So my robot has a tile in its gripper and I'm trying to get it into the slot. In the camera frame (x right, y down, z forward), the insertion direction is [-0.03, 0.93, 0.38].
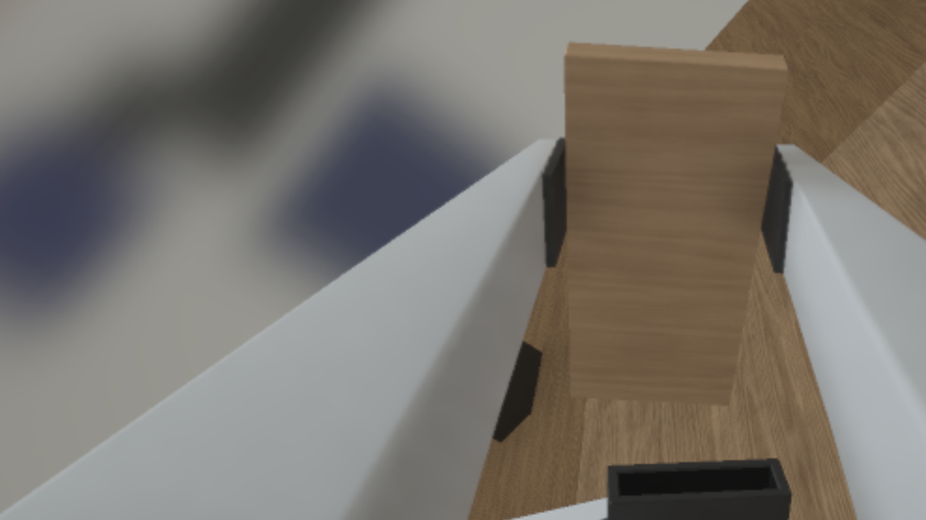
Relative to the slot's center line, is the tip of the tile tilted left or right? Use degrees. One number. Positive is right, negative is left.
-2
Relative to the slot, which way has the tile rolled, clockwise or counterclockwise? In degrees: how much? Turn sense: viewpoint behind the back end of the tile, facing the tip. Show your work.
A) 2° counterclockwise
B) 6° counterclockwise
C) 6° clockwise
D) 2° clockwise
Across its tip, its midline runs from (572, 387) to (728, 396)
Matched to the slot, that would run from (571, 394) to (727, 389)
So it's rolled about 6° clockwise
=> C
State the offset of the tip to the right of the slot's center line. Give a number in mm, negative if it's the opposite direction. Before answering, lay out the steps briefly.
Tip at (650, 391), slot at (697, 479)
Gap along the axis ≈ 26.3 mm
Pushed straight in, it lands at (647, 476)
Its miss has a component of 50.1 px left
Scale that way ≈ 3.83 px/mm
Offset = 50.1 / 3.83 = 13.1 mm
=> -13.1
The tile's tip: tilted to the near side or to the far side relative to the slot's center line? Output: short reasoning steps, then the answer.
If it were straight, the tile would be seen about 55° from end-on
It's seen about 41° from end-on
Its back end leans 55 - 41 = 14° to the near side, so its tip points to the far side
=> Far side
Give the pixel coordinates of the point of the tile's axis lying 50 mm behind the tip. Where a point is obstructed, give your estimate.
(662, 231)
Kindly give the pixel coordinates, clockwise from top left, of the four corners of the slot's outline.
(618, 471), (770, 465), (778, 487), (620, 494)
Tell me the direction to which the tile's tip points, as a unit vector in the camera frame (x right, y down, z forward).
[-0.05, 0.80, 0.59]
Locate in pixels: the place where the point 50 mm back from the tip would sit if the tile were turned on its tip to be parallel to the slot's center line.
(655, 203)
